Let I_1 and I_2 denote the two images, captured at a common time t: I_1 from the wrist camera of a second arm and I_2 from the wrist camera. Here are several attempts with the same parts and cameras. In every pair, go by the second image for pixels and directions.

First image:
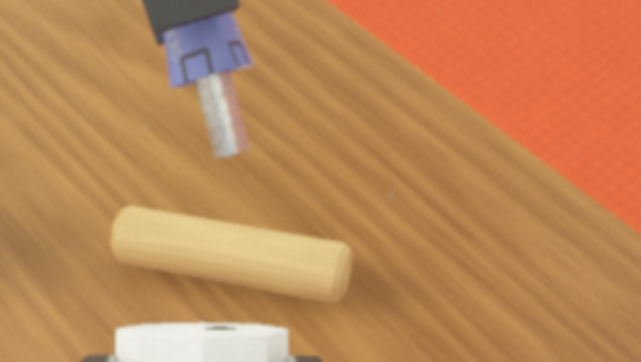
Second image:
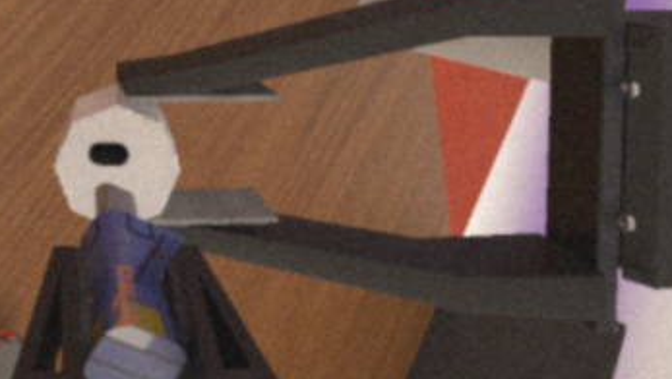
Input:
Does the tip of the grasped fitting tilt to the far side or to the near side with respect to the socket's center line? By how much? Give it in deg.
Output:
Near side, 16°
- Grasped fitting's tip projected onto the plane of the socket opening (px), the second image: (114,145)
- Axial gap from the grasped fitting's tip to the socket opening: 30.0 mm

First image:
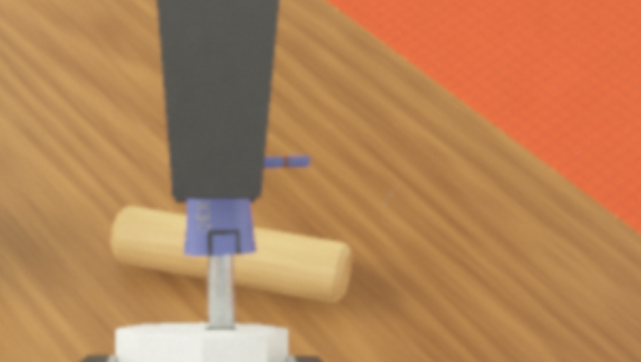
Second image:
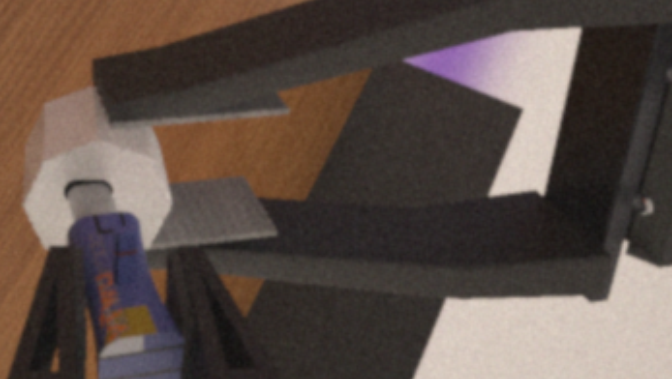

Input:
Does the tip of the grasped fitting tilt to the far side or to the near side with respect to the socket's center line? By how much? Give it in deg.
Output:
Near side, 3°
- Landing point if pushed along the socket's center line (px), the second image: (88,190)
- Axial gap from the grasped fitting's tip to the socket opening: 0.8 mm

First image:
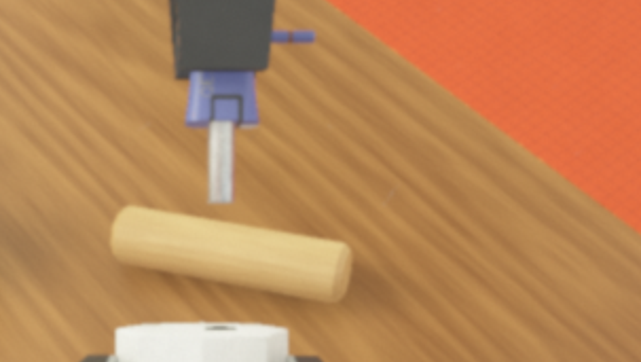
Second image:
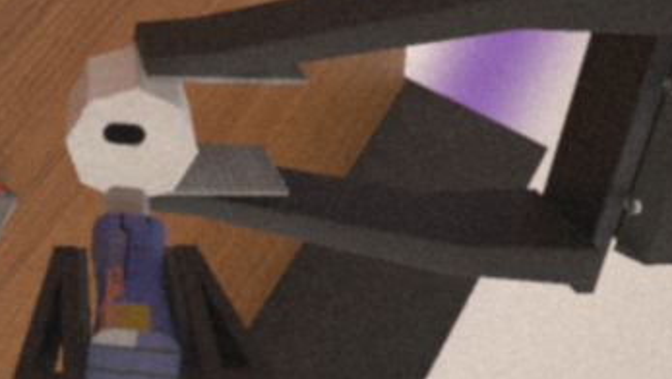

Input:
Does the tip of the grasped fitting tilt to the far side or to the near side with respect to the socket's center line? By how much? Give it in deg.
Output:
0°
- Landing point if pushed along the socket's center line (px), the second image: (124,133)
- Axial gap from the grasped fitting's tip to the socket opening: 21.9 mm

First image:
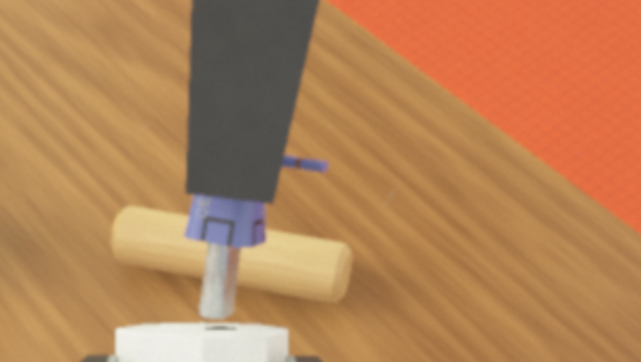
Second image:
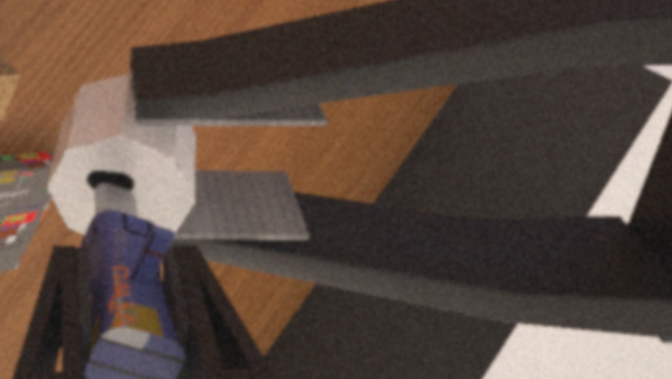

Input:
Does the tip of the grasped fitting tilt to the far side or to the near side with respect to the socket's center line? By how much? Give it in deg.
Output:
Far side, 7°
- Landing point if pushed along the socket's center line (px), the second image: (115,185)
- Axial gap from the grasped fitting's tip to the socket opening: 2.7 mm
